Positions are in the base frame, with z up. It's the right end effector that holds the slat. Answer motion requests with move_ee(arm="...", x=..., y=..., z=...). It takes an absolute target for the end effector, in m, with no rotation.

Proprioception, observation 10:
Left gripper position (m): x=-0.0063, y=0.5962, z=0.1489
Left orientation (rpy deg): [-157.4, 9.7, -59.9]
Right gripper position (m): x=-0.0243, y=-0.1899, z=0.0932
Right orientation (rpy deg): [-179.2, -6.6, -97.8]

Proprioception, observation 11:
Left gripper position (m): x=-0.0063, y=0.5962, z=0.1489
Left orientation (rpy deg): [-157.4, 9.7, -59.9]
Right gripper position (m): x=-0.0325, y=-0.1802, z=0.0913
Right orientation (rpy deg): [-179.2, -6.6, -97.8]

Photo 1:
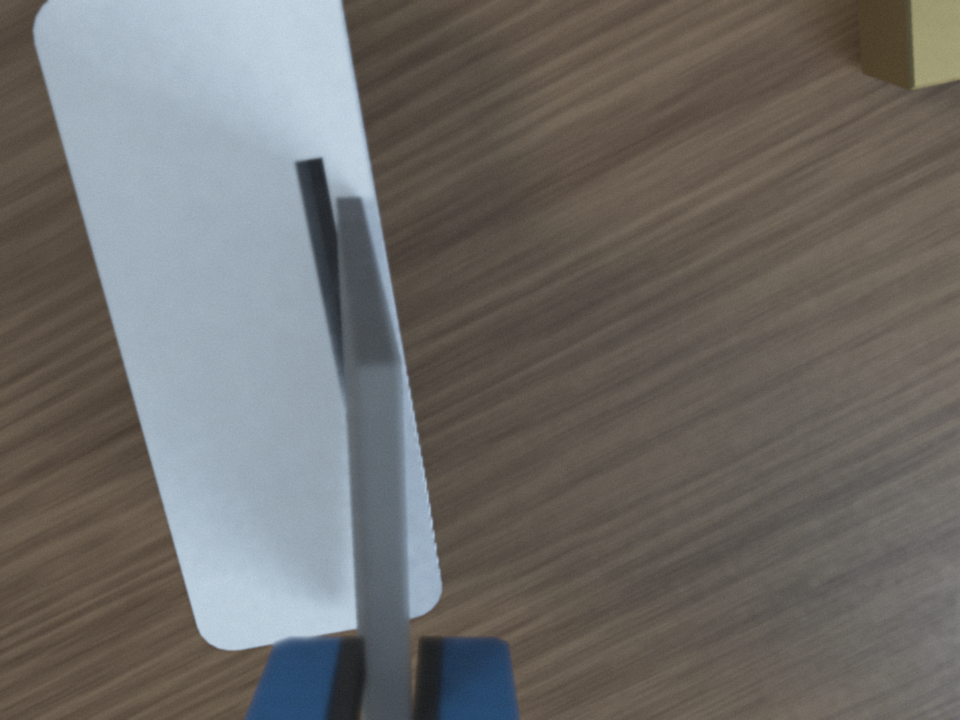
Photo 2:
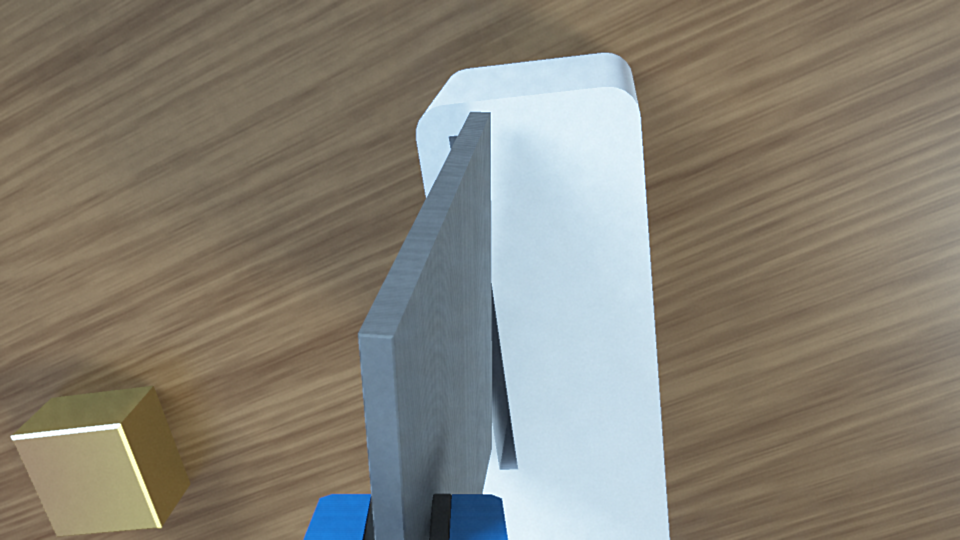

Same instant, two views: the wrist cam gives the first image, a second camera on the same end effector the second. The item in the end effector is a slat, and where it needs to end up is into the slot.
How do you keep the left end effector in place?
move_ee(arm="left", x=-0.0063, y=0.5962, z=0.1489)
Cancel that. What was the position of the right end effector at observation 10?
x=-0.0243, y=-0.1899, z=0.0932
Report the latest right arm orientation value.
[-179.2, -6.6, -97.8]
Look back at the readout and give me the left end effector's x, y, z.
x=-0.0063, y=0.5962, z=0.1489
